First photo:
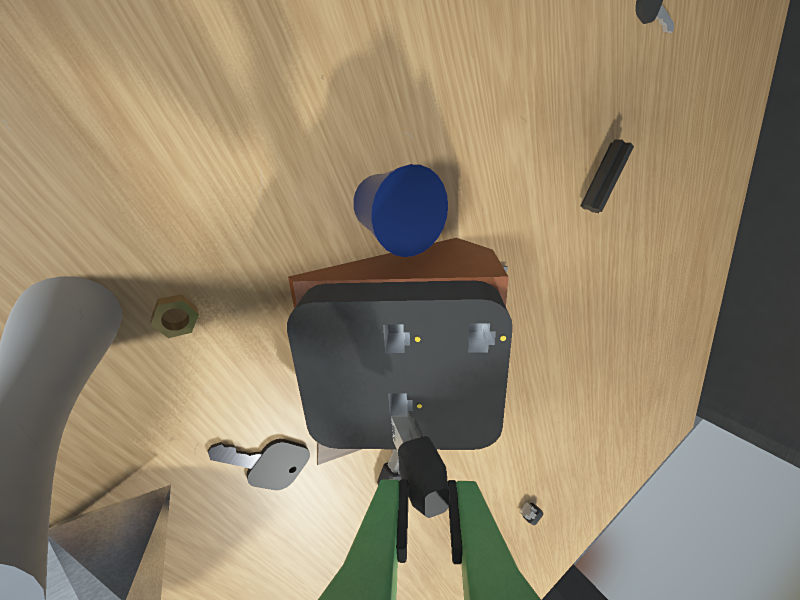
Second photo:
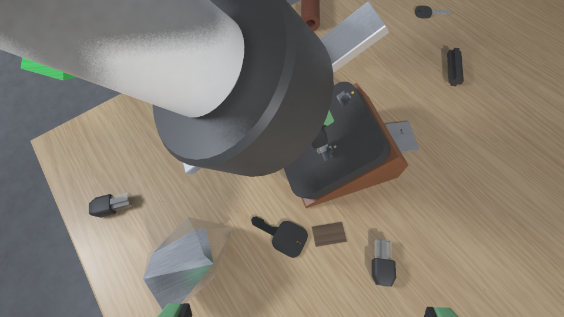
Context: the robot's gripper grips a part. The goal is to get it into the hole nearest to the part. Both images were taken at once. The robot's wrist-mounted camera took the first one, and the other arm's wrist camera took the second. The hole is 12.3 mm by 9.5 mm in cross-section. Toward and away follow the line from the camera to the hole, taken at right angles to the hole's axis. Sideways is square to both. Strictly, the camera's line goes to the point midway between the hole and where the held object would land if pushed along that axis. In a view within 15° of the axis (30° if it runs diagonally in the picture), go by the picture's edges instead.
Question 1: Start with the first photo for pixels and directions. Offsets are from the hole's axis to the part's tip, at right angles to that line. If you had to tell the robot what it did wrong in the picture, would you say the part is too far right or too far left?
I'd say it's too far right.

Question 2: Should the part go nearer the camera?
No

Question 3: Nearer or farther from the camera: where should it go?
farther

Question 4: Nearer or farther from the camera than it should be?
nearer

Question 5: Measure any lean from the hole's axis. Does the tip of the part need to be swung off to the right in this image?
Yes.

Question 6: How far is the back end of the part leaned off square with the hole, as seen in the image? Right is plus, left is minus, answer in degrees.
21.6°

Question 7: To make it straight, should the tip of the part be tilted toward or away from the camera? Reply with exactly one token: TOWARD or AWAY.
TOWARD
